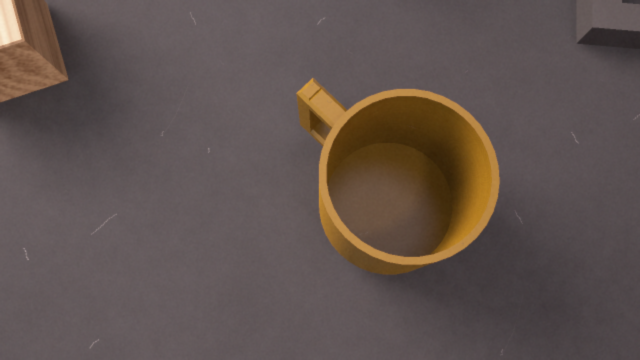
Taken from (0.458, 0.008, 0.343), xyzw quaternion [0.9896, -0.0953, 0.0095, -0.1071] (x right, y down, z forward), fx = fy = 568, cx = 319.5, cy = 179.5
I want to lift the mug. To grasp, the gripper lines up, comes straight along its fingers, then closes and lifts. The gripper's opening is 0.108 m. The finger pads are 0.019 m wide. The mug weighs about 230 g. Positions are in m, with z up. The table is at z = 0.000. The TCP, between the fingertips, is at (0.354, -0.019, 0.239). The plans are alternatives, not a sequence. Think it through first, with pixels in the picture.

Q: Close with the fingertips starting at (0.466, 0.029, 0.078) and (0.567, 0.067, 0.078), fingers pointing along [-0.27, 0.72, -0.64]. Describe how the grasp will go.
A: Open fingertips: (331, 257) and (519, 139)
Their height above the table: 0.078 m
Way in: clear.
The fingers overlap it by 0.023 m from their tips.
Width at the pads: 0.080 m
Once gripped, the pads press on it about 10° from head-on.
Weight: about 230 g
Center of mass: (387, 186)
The pads can hold that.
Answer: It's held firmly, and lifts cleanly.

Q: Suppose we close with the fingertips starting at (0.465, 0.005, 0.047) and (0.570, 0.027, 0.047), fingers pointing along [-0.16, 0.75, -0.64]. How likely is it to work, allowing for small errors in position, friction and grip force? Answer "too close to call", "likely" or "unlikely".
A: Open fingertips: (335, 309) and (525, 227)
Their height above the table: 0.047 m
Way in: clear.
The fingers overlap it by 0.005 m from their tips.
They only catch its edge, so the first finger pushes it aside.
Answer: unlikely
